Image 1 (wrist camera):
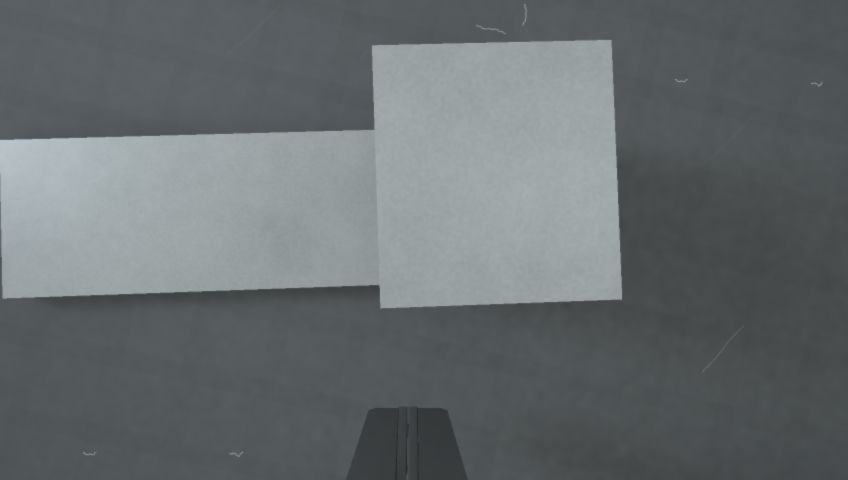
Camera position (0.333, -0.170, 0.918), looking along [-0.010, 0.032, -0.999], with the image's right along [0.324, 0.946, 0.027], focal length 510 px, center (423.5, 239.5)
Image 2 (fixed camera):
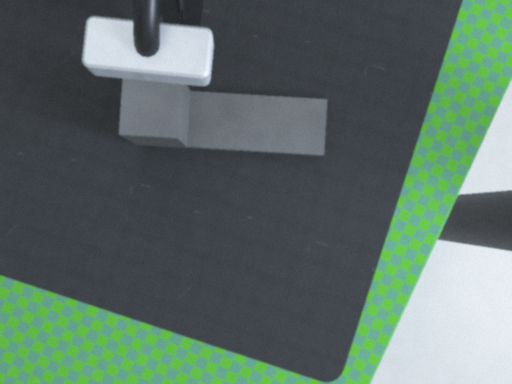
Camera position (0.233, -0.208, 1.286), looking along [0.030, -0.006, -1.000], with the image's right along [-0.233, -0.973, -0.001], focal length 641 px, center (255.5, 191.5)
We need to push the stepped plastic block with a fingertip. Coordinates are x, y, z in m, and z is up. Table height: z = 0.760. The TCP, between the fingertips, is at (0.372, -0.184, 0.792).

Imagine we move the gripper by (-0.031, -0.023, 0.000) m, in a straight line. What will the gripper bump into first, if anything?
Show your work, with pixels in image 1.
Path of the gripper's tip: (407, 419) to (278, 332)
Height above the table: 0.032 m to 0.032 m
Nothing is in the way.
Answer: Nothing

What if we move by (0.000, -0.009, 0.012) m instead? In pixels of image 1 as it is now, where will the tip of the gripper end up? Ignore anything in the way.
(370, 450)

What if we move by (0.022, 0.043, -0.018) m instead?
(575, 421)

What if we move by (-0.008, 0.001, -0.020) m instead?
(400, 367)

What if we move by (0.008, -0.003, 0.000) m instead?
(405, 456)

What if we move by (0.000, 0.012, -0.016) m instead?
(449, 385)

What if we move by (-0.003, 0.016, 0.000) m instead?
(465, 386)
